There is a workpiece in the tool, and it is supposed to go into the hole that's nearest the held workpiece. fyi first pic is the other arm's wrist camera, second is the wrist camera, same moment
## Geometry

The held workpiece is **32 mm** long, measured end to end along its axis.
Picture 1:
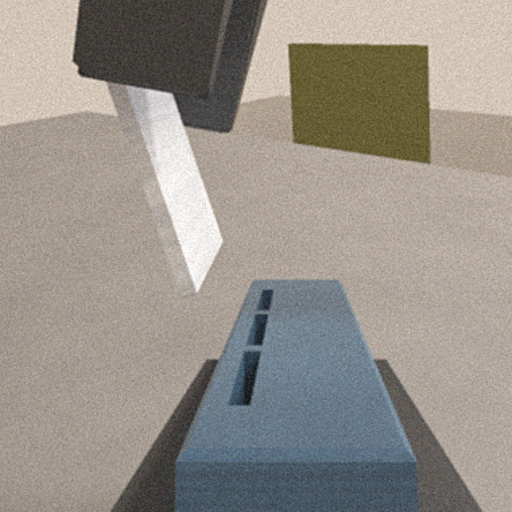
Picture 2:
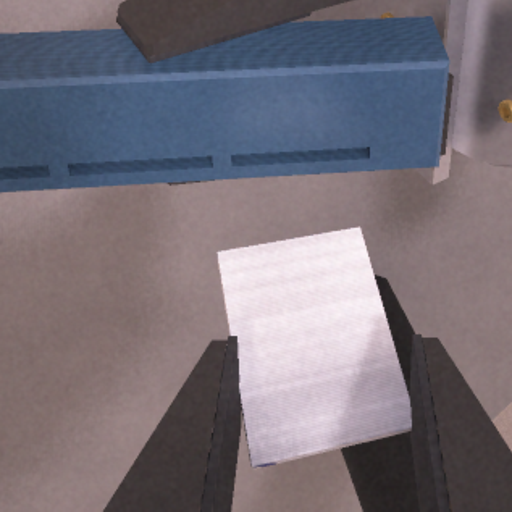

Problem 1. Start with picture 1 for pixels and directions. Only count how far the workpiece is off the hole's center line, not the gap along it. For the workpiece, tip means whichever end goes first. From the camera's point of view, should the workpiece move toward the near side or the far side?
Toward the near side.
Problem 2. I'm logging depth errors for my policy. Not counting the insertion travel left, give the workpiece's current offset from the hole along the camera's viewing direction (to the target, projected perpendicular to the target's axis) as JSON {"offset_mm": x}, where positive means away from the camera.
{"offset_mm": 3}
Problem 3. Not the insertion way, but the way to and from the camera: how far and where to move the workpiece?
3 mm closer to the camera
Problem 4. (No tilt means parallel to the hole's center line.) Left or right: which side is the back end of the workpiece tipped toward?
Left
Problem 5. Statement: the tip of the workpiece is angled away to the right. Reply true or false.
true
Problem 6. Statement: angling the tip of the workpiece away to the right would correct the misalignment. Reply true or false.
false
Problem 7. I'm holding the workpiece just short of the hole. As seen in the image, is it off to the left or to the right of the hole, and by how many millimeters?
To the left, 6 mm
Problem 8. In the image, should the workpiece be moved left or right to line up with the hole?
Right
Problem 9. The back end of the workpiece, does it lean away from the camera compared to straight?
No
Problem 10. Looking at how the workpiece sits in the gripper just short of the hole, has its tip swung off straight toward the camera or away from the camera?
Its tip has swung 7° away from the camera.
